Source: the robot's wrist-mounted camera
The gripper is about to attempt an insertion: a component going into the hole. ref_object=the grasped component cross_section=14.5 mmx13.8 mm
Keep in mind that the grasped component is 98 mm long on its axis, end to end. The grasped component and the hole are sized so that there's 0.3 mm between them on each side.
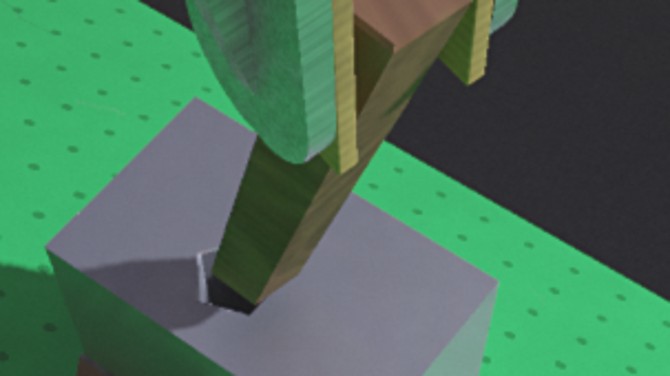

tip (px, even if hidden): (254, 260)
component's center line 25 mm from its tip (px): (275, 215)
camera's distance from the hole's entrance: 21.3 cm
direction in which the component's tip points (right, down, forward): [-0.18, 0.09, 0.98]
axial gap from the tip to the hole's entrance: 0.90 cm
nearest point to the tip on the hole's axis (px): (232, 246)
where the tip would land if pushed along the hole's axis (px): (257, 290)
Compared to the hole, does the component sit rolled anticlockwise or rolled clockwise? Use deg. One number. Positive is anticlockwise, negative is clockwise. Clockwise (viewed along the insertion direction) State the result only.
-14
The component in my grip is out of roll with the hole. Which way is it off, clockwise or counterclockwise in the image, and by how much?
Clockwise, by 14°.
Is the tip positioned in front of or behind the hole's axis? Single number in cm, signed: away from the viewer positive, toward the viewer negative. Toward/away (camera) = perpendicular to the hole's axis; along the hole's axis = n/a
-0.33
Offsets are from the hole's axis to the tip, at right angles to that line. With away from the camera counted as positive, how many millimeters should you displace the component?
3.3 mm
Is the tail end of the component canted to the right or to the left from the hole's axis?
right
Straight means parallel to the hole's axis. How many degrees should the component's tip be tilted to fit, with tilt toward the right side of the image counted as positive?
8°
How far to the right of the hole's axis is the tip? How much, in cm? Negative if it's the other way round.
0.33
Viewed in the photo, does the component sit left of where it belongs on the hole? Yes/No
No
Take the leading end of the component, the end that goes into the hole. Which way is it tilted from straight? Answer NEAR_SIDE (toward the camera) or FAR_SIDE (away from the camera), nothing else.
FAR_SIDE
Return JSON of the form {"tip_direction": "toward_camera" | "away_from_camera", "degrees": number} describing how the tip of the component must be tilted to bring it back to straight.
{"tip_direction": "toward_camera", "degrees": 20}
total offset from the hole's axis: 0.46 cm
